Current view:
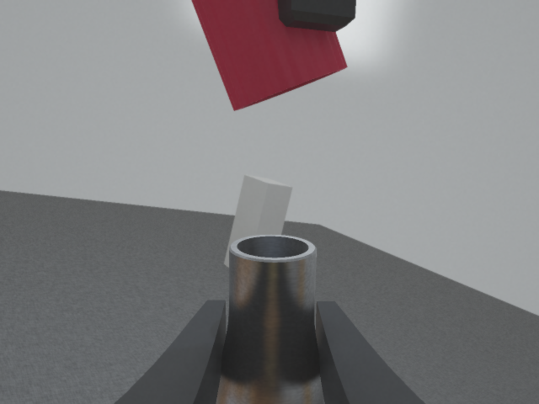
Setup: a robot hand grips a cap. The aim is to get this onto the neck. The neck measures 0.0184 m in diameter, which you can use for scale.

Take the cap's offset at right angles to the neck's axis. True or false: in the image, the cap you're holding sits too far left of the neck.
False
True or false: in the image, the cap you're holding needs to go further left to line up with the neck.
True
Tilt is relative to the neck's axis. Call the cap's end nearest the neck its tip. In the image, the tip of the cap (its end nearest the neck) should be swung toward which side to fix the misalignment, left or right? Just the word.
left
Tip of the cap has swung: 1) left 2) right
2
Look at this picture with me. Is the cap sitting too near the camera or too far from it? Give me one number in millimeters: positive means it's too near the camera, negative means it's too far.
+1.3 mm
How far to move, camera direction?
1.3 mm away from the camera.
